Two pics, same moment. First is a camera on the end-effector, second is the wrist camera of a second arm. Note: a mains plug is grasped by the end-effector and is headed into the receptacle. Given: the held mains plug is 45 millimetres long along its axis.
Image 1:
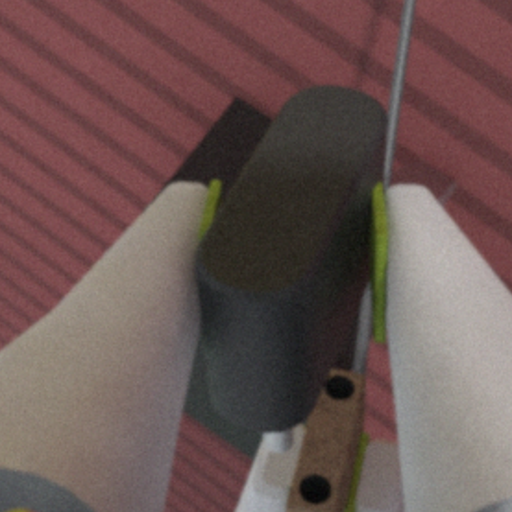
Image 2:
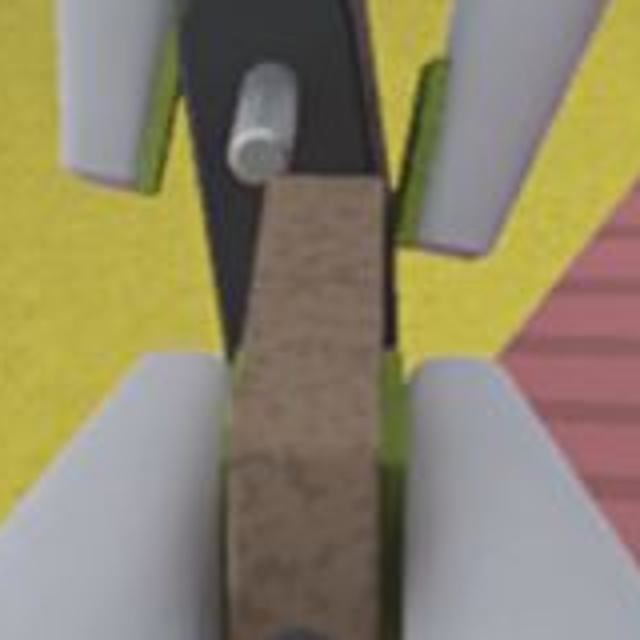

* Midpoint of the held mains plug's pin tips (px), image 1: (301, 391)
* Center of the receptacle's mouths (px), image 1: (327, 436)
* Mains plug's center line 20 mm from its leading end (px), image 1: (299, 305)
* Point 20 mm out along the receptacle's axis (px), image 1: (328, 358)
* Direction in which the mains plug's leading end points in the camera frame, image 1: [0.08, 0.78, 0.63]
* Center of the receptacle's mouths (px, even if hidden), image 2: (325, 357)
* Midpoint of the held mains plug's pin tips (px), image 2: (277, 279)
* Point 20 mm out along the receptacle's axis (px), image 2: (332, 252)
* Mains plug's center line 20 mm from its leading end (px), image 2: (289, 188)
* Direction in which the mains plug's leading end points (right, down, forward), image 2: [-0.11, 0.33, -0.94]
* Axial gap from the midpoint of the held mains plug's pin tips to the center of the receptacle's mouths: 12 mm
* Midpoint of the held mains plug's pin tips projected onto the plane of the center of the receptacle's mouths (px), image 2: (269, 343)
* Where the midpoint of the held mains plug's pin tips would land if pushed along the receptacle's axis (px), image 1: (302, 436)
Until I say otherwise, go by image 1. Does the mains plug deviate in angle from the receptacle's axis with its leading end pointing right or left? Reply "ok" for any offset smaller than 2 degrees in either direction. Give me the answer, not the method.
ok
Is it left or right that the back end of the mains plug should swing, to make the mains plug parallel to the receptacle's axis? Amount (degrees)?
0 degrees
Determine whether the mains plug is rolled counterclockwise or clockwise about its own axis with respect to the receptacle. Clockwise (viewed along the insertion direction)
Clockwise
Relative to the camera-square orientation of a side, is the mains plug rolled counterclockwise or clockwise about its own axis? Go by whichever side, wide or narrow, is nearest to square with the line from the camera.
Clockwise
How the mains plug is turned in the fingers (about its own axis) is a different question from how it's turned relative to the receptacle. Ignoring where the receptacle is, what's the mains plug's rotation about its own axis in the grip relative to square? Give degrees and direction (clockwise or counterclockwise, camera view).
19° clockwise
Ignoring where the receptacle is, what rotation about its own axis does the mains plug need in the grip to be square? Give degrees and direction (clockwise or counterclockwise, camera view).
19° counterclockwise
